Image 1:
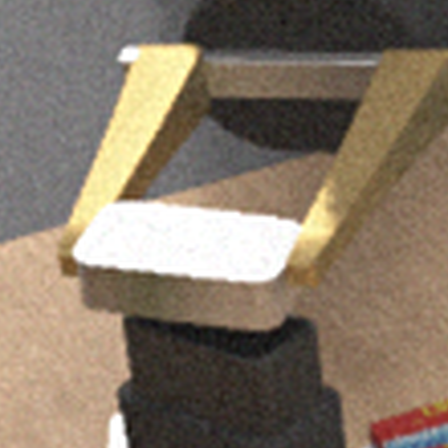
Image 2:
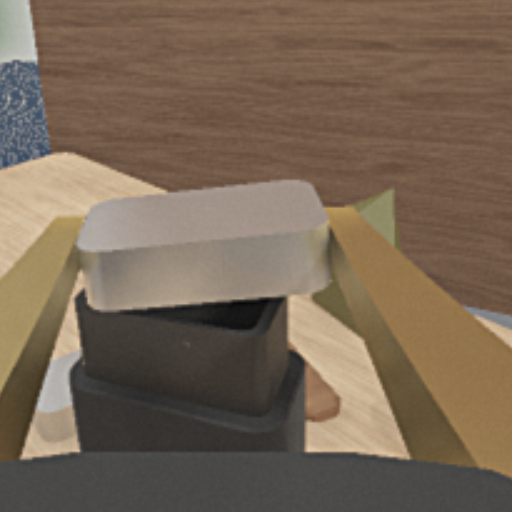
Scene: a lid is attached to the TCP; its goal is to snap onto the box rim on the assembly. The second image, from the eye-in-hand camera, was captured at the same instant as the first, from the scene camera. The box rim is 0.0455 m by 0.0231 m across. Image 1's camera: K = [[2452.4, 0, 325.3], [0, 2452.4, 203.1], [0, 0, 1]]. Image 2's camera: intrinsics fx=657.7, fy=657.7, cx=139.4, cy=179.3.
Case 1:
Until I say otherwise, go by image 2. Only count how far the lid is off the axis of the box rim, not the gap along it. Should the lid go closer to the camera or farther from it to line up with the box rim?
Farther
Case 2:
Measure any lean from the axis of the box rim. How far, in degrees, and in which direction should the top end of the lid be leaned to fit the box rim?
3° to the right
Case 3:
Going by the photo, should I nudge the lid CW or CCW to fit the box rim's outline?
Nudge it 21° CW.
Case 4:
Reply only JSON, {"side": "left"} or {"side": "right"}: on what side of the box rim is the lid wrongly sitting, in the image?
{"side": "right"}
